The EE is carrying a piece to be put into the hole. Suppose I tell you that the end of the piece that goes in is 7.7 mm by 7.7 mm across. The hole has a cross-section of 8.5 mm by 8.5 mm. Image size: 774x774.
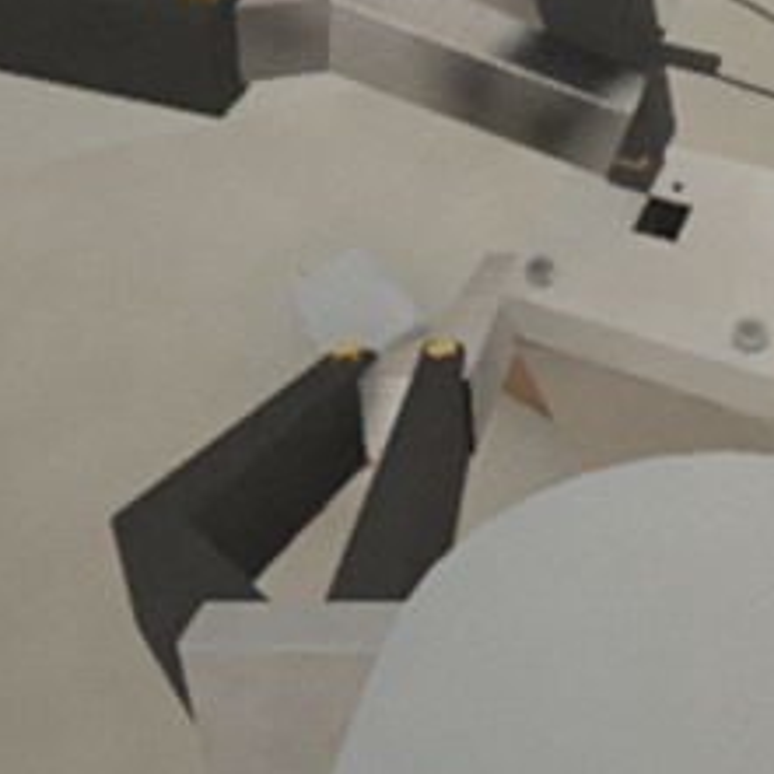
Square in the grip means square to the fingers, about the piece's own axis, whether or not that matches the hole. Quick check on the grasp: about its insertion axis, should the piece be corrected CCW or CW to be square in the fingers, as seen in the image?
CCW

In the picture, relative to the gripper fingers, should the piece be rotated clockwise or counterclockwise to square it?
It should be rotated counterclockwise.

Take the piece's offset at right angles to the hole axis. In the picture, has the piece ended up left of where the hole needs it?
Yes

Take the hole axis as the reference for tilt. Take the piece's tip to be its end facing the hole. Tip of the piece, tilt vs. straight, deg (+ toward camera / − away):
-2°

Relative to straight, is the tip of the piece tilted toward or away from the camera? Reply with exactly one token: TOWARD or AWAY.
AWAY

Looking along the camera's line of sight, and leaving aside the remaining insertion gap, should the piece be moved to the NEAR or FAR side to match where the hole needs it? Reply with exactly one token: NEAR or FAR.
NEAR

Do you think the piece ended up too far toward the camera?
No
